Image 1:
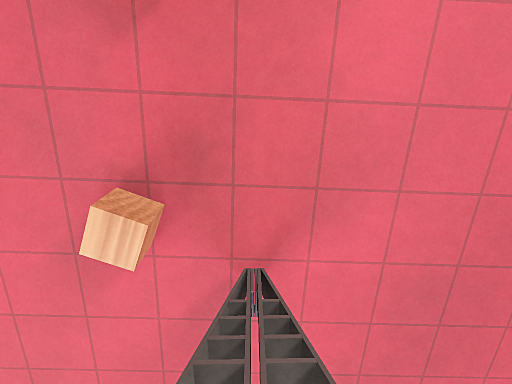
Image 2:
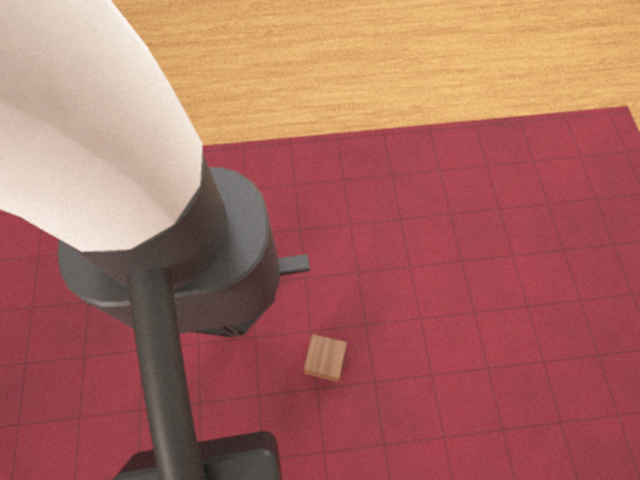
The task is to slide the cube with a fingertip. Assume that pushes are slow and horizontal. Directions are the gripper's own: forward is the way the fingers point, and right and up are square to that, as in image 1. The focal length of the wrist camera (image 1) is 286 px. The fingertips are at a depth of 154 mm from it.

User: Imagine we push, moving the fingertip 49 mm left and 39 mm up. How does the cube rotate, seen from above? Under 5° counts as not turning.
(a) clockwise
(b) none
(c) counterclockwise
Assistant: c
